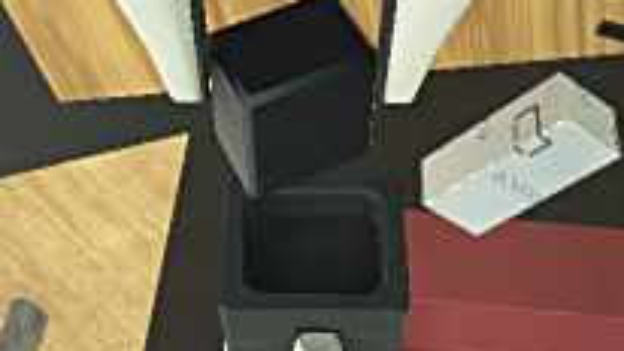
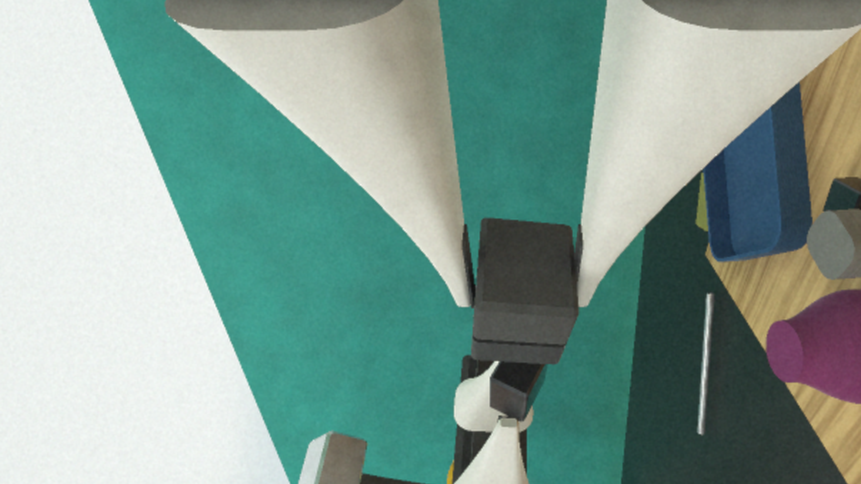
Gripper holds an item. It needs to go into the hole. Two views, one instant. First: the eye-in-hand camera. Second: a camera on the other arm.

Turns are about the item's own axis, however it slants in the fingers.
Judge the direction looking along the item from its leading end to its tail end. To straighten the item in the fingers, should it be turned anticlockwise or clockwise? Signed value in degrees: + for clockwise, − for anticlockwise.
-26
